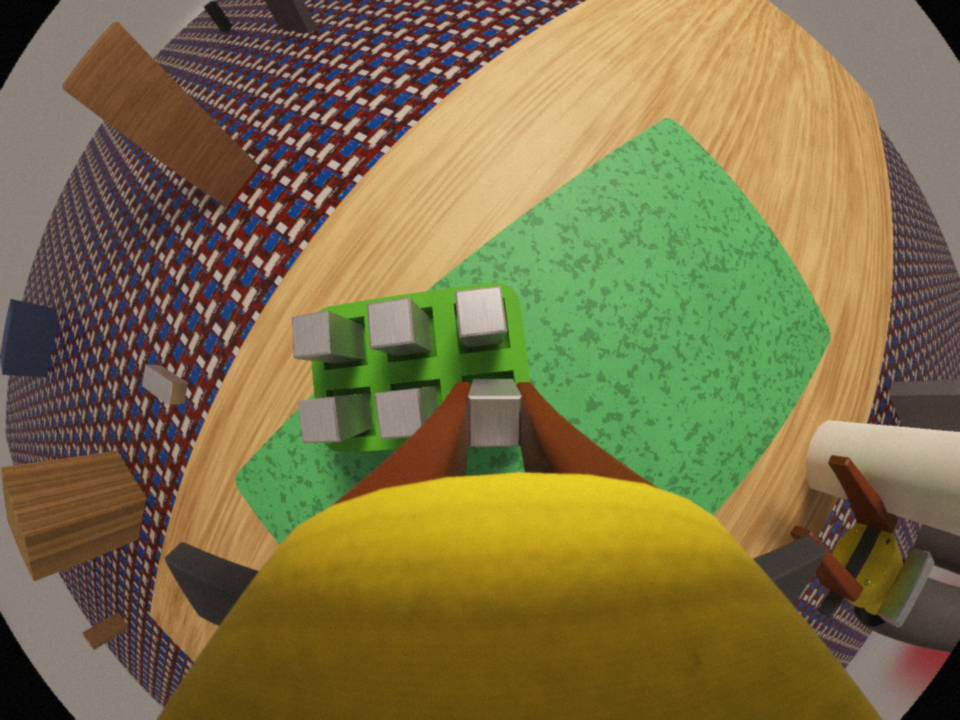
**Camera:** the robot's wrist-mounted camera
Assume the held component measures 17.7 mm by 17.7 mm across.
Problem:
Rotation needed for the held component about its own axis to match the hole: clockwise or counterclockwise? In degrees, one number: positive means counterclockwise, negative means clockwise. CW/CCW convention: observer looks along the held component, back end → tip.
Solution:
6.8

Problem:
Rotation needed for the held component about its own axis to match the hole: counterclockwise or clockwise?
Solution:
Counterclockwise

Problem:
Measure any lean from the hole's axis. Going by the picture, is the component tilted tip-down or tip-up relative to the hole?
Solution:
tip-up

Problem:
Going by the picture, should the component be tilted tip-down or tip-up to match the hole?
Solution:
tip-down
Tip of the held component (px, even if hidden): [493, 398]
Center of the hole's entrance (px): [490, 398]
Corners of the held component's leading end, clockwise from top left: [475, 380], [510, 380], [510, 415], [475, 415]
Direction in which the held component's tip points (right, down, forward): [0.00, -0.05, 1.00]
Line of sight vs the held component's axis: 10.8°
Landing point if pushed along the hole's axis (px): [492, 397]
